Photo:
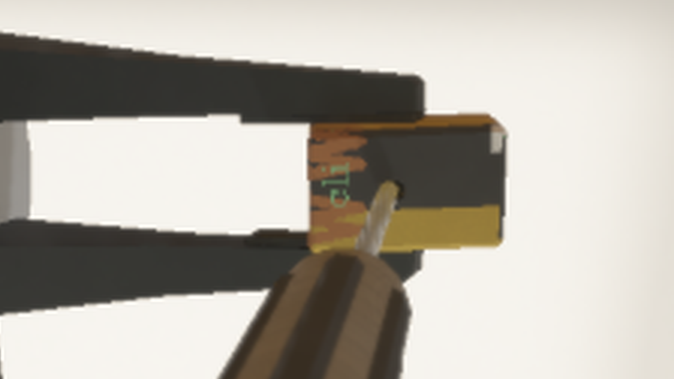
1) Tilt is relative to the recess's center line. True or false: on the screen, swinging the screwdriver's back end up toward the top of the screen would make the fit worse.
False

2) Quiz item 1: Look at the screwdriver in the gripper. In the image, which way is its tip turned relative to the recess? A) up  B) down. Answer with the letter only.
A

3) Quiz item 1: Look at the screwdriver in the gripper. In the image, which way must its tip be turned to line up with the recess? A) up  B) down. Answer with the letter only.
B

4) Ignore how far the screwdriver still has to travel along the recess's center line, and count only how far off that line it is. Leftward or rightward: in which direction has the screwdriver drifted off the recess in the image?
Leftward

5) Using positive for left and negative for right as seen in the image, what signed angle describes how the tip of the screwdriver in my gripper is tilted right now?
-7°

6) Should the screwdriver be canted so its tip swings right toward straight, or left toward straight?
Left
